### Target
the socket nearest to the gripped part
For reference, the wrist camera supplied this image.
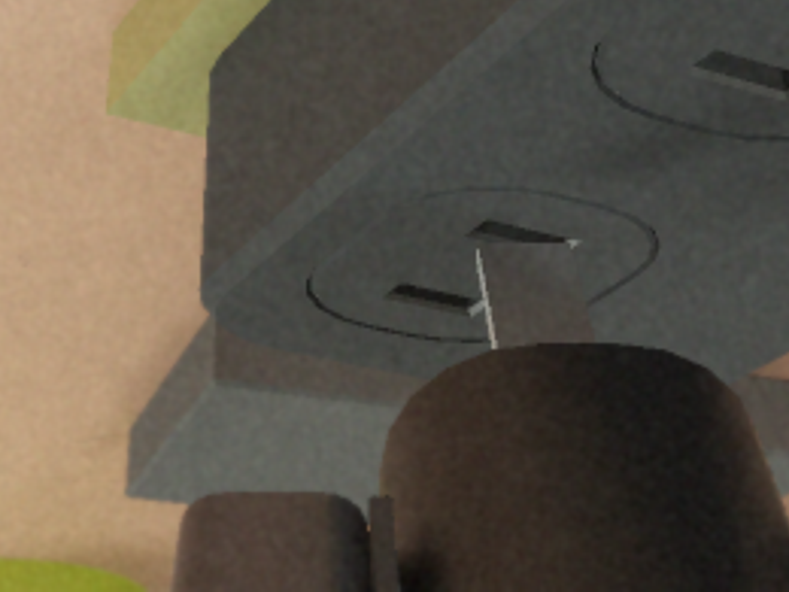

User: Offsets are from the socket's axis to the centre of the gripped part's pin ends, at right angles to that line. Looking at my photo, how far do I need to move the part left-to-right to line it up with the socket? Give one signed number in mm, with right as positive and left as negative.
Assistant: -3 mm

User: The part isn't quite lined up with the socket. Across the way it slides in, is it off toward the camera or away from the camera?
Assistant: toward

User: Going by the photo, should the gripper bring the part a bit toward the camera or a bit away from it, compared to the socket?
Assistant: A bit away from the camera, 7 mm.

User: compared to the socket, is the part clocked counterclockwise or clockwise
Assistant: counterclockwise

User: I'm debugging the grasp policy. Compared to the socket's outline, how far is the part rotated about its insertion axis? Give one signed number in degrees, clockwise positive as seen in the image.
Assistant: -25.7°

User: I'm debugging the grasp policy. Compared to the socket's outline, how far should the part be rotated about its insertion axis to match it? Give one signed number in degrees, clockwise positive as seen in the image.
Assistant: 25.7°

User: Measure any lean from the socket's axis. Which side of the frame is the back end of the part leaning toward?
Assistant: Right

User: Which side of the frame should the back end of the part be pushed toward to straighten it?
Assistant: Left

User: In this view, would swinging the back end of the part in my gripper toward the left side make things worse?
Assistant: No

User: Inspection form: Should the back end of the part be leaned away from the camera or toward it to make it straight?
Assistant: The back end should be leaned 28.6° away from the camera.

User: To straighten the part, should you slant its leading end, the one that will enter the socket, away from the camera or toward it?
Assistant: toward
